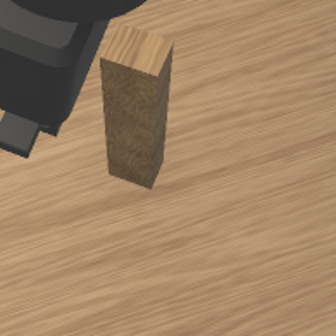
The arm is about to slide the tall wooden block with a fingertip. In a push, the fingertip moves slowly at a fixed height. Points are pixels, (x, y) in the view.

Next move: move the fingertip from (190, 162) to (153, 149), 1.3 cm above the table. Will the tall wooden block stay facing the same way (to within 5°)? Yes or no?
No
